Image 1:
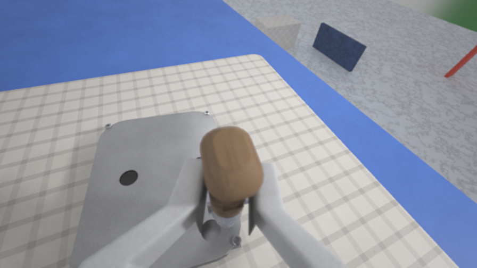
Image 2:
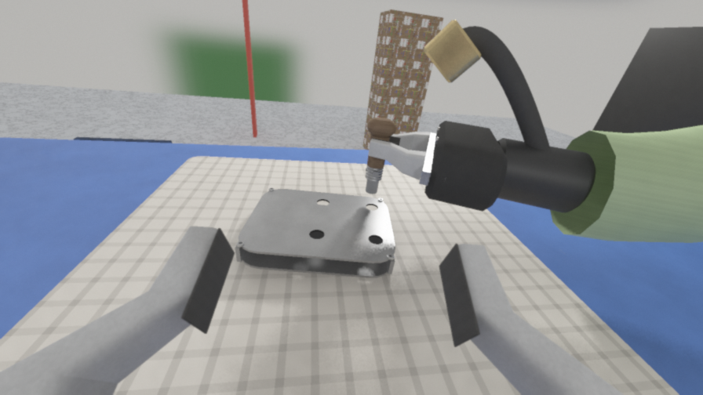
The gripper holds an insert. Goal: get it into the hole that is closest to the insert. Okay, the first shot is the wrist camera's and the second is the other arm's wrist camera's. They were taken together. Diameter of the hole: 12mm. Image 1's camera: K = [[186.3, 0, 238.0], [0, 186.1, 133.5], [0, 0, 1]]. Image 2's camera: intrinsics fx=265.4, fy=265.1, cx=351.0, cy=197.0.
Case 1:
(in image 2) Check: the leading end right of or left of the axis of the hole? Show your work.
Leading end at (371, 191), hole at (372, 206)
Gap along the axis ≈ 11.6 mm
Pushed straight in, it lands at (369, 201)
Its miss has a component of 3.4 px left
Scale that way ≈ 1.03 px/mm
Offset = 3.4 / 1.03 = 3.3 mm
So: Left
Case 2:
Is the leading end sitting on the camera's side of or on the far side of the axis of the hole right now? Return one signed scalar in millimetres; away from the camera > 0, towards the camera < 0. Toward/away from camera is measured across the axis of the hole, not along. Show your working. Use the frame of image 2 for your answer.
Image 2: leading end at (371, 191), hole at (372, 206)
Image 1: leading end at (226, 217), hole at (210, 230)
Let g be the gap along the axis, d the offset away from image 2's camera, and s the offset to the right in image 2
s ≈ -3.2 mm
In image 2 it looks 14.7 mm out along the axis: 0.86 g + 0.52 d = 14.7
In image 1 it looks 9.6 mm across the axis (right is positive): 0.99 d - 0.16 s = 9.6
Solving: g = 11.5 mm, d = 9.2 mm
So: 9.2
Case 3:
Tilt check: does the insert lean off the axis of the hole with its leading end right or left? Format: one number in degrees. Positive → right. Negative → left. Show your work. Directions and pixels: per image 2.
Leading end at (371, 191)
50 mm back along its center line: (379, 141)
If it were straight, that would be at (379, 141)
The difference has a component of 0.0 px right
At about 1.15 px/mm, that's 0.0 / 1.15 = 0.0 mm
Its tail end leans asin(0.0 / 50) = 0° that way
So: 0
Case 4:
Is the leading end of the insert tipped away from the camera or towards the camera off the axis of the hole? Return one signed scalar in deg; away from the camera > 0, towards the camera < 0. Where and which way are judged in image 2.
0
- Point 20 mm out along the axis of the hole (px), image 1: (209, 221)
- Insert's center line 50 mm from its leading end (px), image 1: (229, 177)
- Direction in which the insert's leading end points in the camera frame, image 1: [-0.07, 0.63, 0.77]
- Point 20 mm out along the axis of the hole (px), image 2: (375, 188)
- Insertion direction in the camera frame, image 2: [-0.11, 0.86, 0.50]
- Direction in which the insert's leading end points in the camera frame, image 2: [-0.11, 0.86, 0.49]
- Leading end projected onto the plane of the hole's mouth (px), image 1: (225, 222)
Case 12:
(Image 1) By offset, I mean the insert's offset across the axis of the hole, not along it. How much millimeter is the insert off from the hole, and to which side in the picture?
8.7 mm to the right
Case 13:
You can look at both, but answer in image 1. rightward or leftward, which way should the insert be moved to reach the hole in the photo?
leftward
